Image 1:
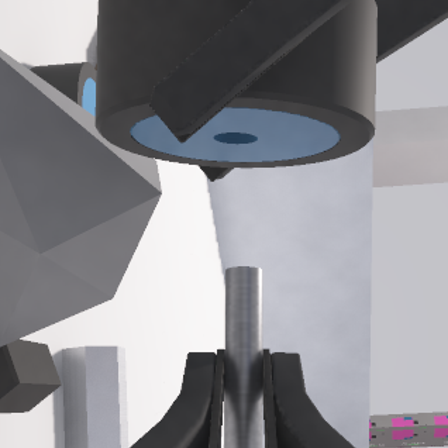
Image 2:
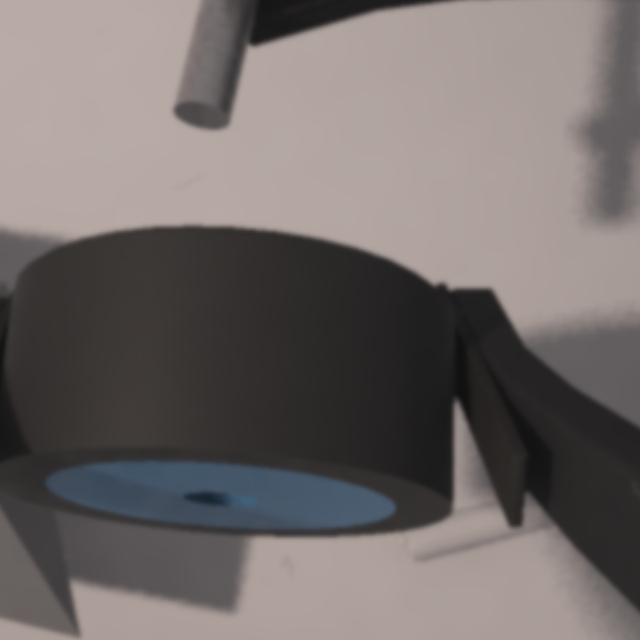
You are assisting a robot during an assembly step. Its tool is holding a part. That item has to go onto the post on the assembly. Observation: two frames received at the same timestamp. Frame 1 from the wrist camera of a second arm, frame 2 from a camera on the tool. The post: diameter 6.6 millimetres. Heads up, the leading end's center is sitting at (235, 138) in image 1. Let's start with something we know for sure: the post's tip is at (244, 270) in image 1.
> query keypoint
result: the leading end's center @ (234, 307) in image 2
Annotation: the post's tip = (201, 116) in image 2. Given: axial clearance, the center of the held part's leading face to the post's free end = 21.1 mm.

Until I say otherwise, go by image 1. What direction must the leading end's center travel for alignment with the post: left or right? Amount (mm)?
right, 1.6 mm
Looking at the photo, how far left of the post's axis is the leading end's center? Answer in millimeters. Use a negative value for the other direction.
1.6
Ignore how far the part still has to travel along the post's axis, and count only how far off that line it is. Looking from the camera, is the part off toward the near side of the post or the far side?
Near side
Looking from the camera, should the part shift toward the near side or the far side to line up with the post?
Far side
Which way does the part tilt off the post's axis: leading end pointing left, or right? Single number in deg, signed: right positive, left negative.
-1
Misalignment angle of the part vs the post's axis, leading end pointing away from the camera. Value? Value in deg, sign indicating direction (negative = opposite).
8
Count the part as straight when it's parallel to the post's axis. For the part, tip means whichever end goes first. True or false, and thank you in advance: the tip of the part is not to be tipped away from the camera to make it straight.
True
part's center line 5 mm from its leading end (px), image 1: (236, 109)
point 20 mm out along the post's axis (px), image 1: (244, 161)
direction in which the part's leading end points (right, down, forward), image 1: [-0.02, 1.00, -0.01]
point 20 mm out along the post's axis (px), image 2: (162, 280)
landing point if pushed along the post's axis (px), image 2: (272, 133)
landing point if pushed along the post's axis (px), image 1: (234, 259)
